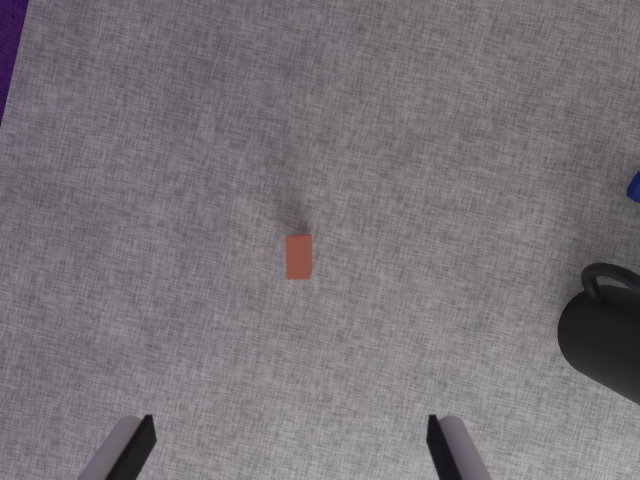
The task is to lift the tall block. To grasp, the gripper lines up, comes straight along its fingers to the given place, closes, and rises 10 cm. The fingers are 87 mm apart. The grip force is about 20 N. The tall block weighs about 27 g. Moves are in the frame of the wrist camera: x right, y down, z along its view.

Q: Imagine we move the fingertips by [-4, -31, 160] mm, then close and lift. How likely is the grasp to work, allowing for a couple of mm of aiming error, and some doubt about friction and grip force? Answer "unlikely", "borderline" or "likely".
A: borderline

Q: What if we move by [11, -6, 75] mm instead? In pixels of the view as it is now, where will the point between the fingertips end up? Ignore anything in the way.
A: [324, 340]

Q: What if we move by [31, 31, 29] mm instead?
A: [374, 465]

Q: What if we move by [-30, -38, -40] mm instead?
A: [126, 346]

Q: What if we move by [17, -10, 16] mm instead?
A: [339, 377]
